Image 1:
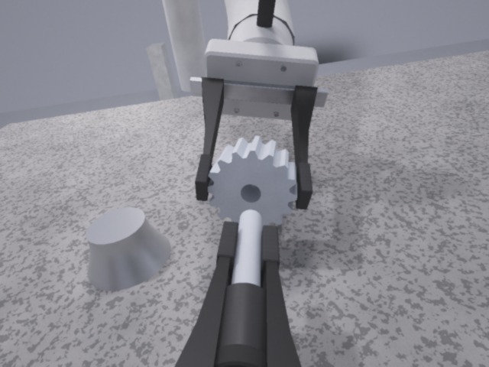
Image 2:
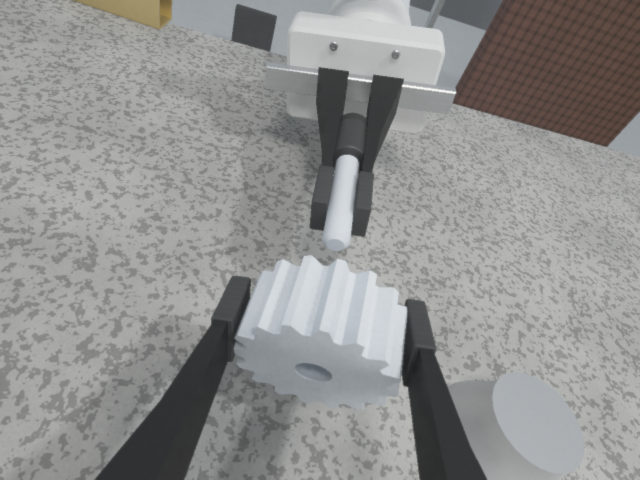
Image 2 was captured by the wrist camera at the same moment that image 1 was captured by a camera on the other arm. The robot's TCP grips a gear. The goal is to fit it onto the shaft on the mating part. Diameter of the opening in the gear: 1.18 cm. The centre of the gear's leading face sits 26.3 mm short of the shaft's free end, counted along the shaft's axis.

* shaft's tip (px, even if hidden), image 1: [250, 217]
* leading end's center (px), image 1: [250, 193]
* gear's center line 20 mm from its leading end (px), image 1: [254, 178]
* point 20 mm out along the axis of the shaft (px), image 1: [252, 196]
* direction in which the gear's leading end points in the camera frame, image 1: [-0.14, 0.45, -0.88]
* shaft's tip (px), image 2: [335, 245]
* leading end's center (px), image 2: [329, 306]
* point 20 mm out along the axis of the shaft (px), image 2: [328, 288]
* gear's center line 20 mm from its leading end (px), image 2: [316, 360]
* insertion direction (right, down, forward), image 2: [0.14, -0.74, 0.66]
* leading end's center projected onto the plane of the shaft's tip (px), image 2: [337, 248]
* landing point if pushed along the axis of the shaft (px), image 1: [248, 219]

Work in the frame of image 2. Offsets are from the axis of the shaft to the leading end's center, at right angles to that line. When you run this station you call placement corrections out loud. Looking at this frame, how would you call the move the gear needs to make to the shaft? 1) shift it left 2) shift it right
1

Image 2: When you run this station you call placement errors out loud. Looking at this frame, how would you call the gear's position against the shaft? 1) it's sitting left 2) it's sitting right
2

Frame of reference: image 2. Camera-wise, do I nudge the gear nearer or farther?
nearer

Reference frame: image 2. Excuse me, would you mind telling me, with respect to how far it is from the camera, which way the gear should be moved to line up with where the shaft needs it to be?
Nearer the camera

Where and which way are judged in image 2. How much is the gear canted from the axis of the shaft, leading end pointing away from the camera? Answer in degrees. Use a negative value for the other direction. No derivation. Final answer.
0

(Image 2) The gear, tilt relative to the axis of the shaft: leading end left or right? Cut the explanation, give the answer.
right

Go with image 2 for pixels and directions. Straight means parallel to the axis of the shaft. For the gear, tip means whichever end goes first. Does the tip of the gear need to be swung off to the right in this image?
No.

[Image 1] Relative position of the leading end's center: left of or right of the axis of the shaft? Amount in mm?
left, 1.1 mm
